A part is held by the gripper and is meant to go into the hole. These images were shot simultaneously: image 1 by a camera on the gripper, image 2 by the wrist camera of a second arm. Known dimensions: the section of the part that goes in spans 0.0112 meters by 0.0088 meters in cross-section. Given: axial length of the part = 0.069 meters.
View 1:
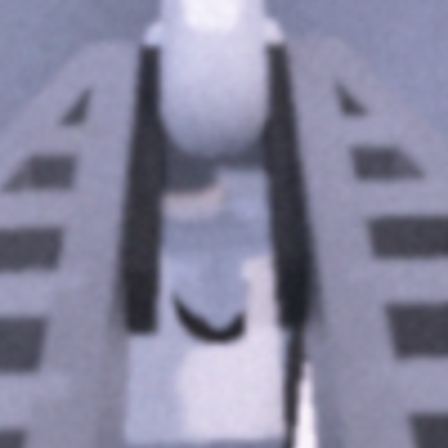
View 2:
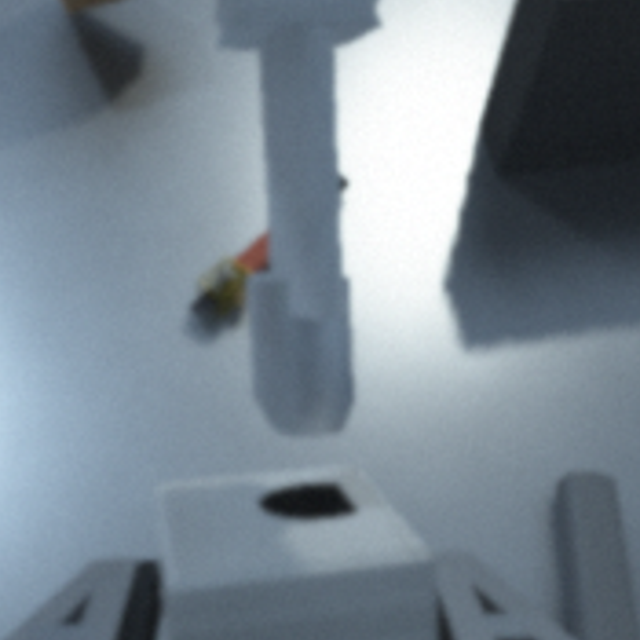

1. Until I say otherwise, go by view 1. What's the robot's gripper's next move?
It's lined up and straight, so guide it straight in.
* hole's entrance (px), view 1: (219,296)
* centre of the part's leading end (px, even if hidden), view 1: (219,277)
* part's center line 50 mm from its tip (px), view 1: (214,93)
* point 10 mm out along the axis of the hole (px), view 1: (218,270)
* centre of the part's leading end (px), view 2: (312,425)
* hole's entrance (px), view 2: (315,500)
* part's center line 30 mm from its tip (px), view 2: (297,105)
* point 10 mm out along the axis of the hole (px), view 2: (311,401)
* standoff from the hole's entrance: 8 mm
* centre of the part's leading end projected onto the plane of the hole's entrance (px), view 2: (315,500)
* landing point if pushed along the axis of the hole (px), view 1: (219,296)
